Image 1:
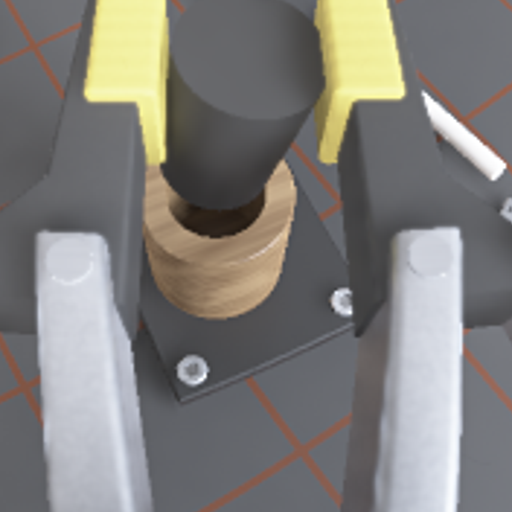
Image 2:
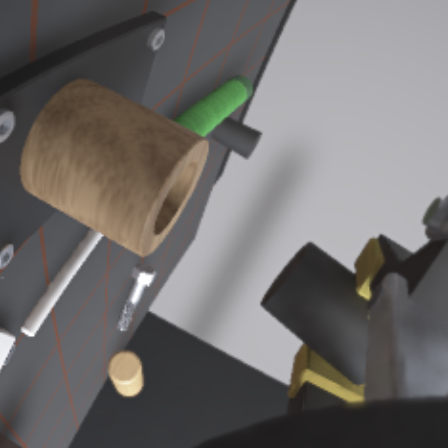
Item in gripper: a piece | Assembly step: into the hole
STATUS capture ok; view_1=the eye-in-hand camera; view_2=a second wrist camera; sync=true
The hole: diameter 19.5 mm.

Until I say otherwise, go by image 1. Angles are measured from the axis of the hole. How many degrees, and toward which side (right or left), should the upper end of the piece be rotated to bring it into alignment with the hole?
10° to the left
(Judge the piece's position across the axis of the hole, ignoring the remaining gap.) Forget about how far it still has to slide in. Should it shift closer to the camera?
No
